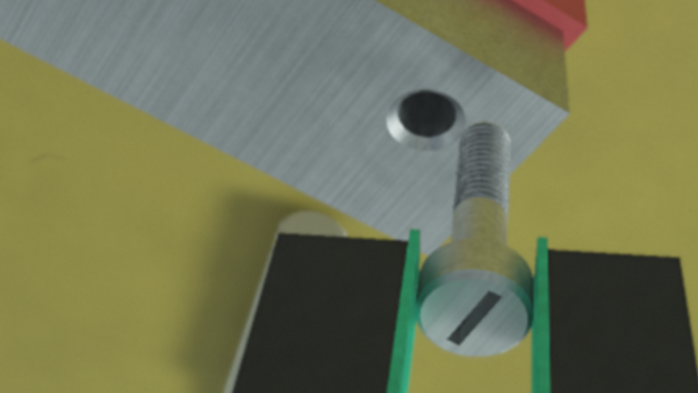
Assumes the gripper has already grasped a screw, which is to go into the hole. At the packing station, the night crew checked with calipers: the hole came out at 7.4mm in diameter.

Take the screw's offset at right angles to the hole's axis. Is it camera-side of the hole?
Yes.
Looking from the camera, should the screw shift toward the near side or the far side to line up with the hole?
Far side
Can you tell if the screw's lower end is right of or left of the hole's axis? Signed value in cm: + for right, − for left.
0.7
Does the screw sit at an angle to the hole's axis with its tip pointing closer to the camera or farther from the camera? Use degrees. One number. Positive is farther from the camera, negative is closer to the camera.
4
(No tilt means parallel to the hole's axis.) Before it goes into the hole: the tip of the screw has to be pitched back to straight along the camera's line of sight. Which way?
Toward the lens
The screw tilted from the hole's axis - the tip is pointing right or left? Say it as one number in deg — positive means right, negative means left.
2
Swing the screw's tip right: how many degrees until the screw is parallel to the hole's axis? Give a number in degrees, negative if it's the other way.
-2
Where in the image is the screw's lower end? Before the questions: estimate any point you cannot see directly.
(485, 141)
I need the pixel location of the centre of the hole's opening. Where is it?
(426, 120)
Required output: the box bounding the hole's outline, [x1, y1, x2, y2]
[396, 97, 456, 143]
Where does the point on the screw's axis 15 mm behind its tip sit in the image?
(479, 224)
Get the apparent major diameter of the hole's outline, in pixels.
59
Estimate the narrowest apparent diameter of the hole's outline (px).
46
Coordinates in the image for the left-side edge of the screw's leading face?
(460, 139)
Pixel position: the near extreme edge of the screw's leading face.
(486, 120)
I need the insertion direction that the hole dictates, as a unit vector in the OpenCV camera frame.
[0.03, -0.60, 0.80]
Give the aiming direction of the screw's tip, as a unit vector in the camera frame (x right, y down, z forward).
[0.06, -0.54, 0.84]
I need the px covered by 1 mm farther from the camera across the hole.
6.3
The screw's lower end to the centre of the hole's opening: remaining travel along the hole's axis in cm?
0.7 cm
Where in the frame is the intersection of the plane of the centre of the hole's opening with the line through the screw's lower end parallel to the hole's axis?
(485, 103)
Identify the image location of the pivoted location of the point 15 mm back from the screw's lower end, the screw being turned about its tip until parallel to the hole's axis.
(483, 232)
